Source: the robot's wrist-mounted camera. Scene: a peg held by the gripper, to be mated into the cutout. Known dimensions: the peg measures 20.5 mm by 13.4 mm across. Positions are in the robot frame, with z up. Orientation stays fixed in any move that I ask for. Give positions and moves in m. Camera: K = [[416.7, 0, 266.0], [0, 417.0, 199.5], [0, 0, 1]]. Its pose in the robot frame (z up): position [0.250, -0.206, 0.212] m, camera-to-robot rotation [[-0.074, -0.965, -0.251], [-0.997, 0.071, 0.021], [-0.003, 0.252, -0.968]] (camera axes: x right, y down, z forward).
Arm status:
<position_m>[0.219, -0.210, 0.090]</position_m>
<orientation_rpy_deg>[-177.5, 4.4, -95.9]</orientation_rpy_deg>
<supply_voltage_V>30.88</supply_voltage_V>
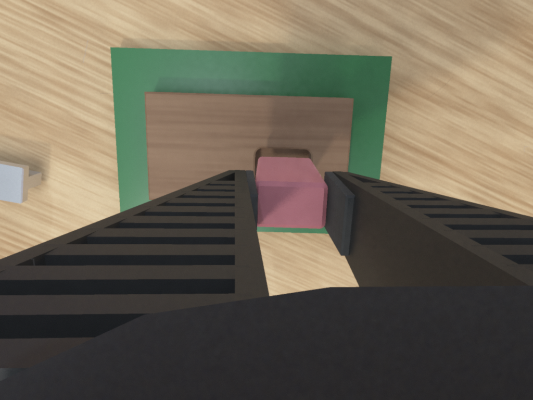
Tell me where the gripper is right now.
[0.219, -0.210, 0.090]
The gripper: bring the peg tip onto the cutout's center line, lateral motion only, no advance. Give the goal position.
[0.219, -0.210, 0.090]
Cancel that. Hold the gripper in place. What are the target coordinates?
[0.219, -0.210, 0.090]
